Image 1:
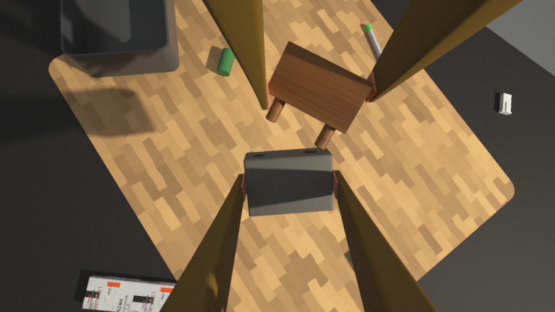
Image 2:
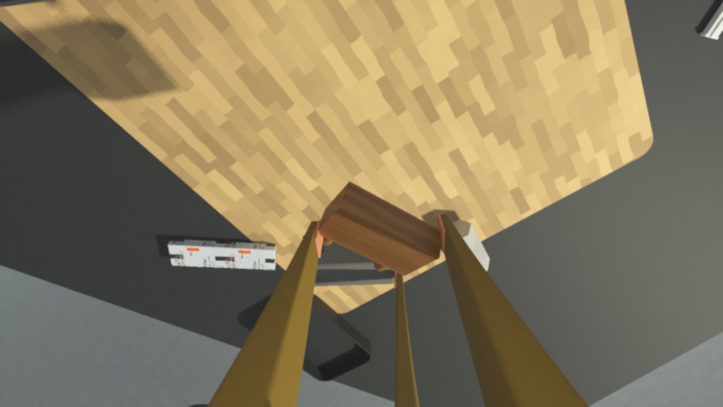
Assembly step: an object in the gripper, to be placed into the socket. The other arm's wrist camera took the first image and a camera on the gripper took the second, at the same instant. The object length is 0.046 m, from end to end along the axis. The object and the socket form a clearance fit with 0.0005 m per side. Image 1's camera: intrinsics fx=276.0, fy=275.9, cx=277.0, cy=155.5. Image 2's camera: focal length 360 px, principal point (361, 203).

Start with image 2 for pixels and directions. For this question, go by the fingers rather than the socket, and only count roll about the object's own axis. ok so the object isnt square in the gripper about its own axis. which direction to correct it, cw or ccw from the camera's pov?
ccw
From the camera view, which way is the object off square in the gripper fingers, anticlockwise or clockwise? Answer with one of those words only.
clockwise
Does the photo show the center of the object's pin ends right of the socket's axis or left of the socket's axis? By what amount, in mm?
Right, 3.9 mm
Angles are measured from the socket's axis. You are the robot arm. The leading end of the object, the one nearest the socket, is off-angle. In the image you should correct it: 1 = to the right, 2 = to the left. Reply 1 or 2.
1
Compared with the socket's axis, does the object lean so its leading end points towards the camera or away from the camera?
Away
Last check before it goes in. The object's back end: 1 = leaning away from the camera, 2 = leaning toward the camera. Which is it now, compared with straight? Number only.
2
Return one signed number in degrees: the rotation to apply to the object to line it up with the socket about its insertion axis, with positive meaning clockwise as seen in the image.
-16
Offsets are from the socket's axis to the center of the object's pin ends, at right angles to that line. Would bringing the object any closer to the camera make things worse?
Yes
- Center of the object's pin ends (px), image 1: (294, 133)
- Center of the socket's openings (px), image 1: (284, 153)
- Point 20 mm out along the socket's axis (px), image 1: (282, 123)
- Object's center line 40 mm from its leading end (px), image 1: (326, 73)
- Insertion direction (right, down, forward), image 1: [0.07, 0.96, 0.27]
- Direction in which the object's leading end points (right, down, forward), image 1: [-0.45, 0.86, 0.25]
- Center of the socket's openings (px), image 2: (344, 248)
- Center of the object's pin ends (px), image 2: (352, 252)
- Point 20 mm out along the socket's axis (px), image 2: (341, 233)
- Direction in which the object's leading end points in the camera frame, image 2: [-0.45, 0.43, 0.78]
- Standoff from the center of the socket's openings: 14.7 mm
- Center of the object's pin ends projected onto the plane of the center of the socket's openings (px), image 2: (355, 262)
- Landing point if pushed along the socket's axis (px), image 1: (295, 156)
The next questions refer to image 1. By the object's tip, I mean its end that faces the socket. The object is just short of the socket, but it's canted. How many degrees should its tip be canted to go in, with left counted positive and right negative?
-30°
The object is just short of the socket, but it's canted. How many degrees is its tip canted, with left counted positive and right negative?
+30°
